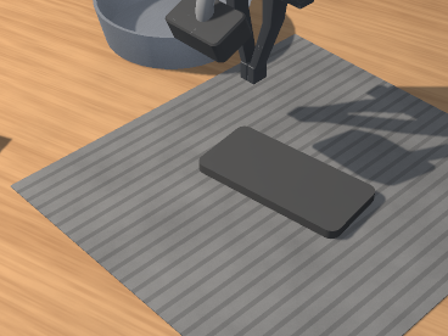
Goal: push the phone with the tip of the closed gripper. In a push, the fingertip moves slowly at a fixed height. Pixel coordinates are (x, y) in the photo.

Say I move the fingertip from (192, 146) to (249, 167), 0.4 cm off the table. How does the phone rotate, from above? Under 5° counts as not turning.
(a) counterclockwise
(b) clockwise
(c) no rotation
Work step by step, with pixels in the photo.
In the photo, it goes mostly right.
The center of mass is at (285, 178).
The push's line passes through the center of mass.
Pushing right, through the center of mass, slides it with almost no turn.
Answer: c
